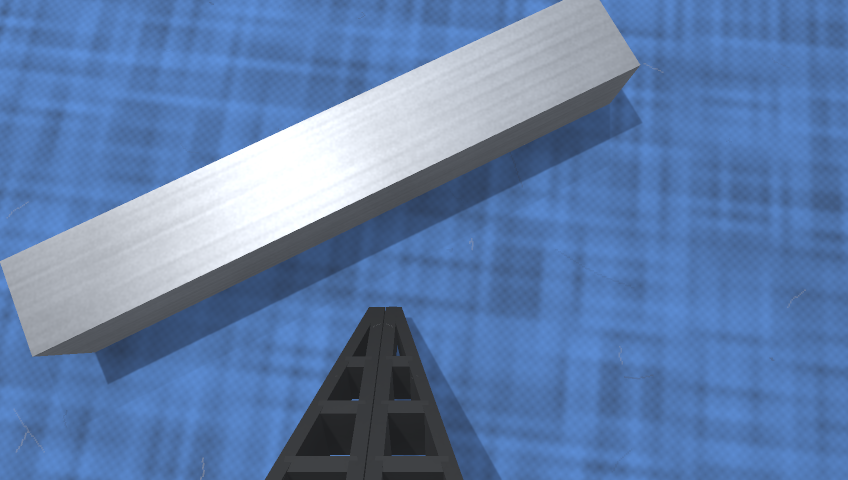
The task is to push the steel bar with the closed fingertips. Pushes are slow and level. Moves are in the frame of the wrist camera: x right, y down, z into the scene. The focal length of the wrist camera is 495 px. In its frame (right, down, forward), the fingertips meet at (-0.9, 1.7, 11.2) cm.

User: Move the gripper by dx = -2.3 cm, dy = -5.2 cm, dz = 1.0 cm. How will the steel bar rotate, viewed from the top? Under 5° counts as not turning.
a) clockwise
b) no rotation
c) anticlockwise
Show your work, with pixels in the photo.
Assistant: The push goes from (385, 315) to (294, 97).
In the photo, it goes mostly up.
The center of mass is at (337, 174). Projected to the push's height, it's at (341, 180).
The push's line passes left of the center of mass.
Pushing up, left of the center of mass, turns it clockwise.
Answer: a

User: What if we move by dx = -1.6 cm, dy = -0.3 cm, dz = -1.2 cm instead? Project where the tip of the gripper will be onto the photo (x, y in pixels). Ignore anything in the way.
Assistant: (303, 310)

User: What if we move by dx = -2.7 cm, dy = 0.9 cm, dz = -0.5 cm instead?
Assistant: (259, 360)

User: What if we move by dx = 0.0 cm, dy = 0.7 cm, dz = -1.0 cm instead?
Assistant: (382, 355)

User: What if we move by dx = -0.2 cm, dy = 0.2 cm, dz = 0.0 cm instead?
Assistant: (375, 322)
